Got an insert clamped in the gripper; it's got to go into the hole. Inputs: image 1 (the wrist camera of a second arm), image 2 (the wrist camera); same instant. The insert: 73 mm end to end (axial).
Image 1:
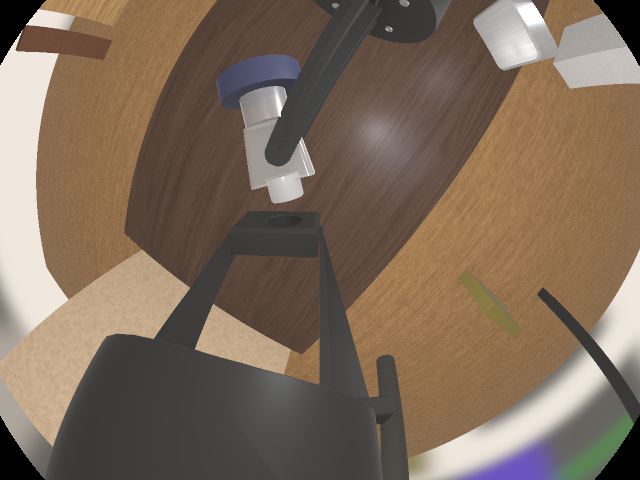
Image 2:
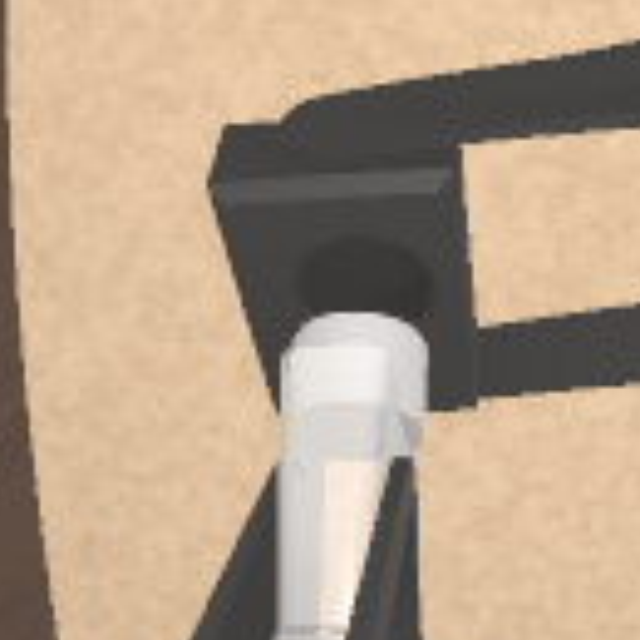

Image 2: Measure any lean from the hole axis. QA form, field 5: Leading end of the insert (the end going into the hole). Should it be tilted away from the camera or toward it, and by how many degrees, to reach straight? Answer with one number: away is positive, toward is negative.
12.7°
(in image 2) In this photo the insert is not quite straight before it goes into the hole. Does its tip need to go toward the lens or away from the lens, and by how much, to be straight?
Away from the lens, 12.7°
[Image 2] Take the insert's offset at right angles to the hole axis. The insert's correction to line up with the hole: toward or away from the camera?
Away
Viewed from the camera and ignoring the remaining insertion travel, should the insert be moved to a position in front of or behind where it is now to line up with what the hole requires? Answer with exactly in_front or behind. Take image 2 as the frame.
behind
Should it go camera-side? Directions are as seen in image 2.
No.
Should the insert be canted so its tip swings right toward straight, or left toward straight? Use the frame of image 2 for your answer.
Right
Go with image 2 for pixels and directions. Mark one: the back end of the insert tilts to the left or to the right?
right
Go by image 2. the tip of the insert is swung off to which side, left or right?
left
